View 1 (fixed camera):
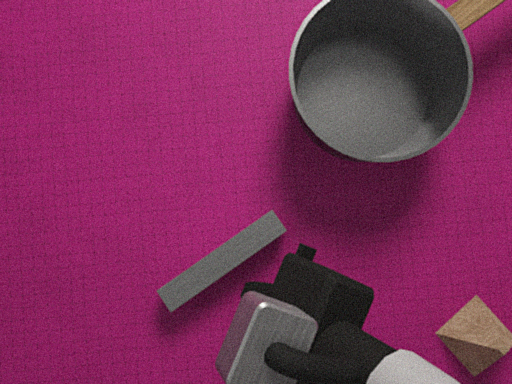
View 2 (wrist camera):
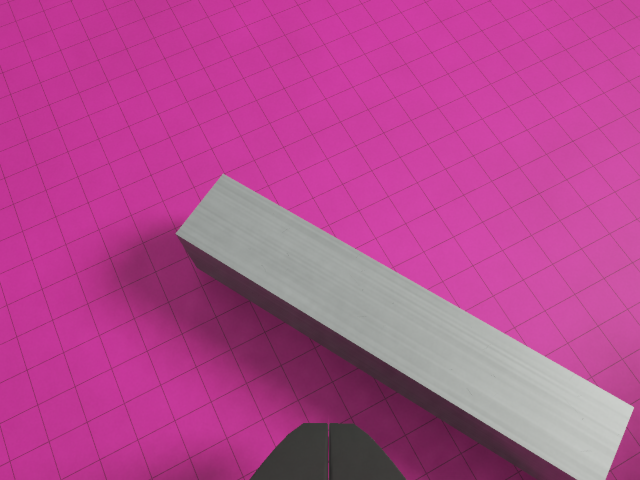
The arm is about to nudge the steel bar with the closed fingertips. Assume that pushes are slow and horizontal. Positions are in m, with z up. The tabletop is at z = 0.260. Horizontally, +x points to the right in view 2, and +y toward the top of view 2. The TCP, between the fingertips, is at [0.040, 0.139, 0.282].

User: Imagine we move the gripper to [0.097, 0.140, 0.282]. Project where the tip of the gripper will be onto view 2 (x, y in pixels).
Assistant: [557, 432]

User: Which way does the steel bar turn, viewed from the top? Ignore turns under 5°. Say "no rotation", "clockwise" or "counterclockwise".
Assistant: counterclockwise

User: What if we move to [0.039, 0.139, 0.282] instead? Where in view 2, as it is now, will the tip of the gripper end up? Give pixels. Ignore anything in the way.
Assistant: [326, 434]
